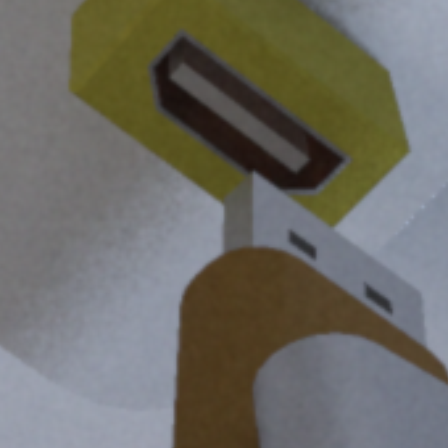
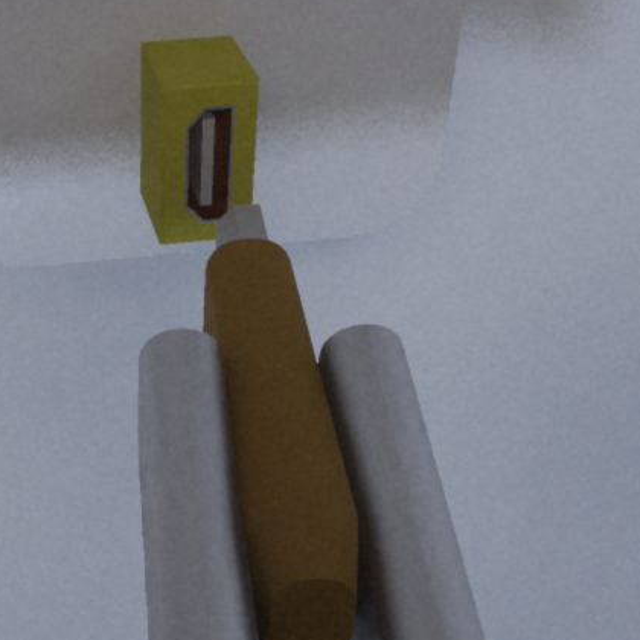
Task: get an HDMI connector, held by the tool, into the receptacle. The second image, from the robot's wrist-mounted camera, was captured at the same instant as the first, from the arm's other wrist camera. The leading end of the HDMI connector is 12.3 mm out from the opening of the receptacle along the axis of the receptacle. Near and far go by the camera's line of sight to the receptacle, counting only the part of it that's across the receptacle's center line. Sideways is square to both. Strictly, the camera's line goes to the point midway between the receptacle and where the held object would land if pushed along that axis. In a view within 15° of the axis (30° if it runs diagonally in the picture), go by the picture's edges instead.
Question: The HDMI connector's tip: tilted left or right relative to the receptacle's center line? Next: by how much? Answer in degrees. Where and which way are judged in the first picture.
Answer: Right, 4°

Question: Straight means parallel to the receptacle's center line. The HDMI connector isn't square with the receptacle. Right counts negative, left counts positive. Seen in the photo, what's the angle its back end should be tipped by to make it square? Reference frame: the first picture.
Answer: -4°

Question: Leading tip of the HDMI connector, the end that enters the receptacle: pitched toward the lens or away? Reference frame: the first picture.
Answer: Toward the lens

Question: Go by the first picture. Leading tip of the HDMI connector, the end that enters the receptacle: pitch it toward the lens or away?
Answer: Away

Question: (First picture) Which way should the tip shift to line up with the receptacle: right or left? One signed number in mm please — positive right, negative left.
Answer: -3.5

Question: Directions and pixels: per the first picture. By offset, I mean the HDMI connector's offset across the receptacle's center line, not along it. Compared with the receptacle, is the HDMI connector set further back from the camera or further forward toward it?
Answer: Further back

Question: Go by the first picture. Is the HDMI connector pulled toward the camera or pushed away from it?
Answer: pushed
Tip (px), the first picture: x=314, y=252
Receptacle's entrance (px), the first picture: x=240, y=123
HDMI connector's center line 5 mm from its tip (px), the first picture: x=315, y=301
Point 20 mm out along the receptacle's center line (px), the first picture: x=258, y=272
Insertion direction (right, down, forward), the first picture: [0.04, -0.49, 0.87]
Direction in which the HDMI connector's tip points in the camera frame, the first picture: [0.09, -0.59, 0.80]
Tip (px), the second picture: x=235, y=258
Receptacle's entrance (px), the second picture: x=208, y=166
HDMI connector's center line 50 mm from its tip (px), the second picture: x=308, y=630
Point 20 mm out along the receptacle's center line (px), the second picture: x=253, y=256
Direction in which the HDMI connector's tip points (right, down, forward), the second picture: [-0.02, -0.55, 0.84]
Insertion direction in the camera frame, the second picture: [-0.15, -0.51, 0.85]
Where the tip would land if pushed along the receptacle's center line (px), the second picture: x=209, y=203
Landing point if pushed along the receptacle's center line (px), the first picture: x=299, y=162
